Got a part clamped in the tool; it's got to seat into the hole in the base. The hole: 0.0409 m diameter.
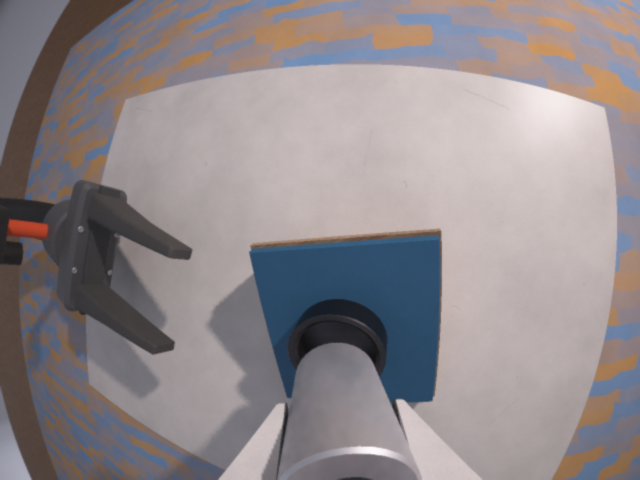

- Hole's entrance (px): x=335, y=357
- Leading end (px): x=335, y=379
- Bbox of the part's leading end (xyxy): [295, 342, 375, 412]
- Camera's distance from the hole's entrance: 15.1 cm
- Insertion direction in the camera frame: [0.23, -0.30, 0.93]
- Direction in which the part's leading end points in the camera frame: [0.00, -0.02, 1.00]
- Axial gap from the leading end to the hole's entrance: 14.0 mm
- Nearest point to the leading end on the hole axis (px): x=329, y=376
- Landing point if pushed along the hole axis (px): x=341, y=361
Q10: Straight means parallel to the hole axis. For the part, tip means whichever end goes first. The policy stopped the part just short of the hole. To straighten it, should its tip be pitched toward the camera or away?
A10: Its tip should be pitched toward the camera.
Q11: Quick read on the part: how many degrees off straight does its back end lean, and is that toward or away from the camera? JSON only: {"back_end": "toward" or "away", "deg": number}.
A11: {"back_end": "toward", "deg": 19.4}
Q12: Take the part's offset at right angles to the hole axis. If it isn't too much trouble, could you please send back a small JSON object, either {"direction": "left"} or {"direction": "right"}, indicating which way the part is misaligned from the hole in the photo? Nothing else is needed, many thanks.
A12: {"direction": "right"}
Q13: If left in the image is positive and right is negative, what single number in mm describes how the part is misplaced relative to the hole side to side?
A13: -3.2 mm
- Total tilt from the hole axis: 21.5 degrees
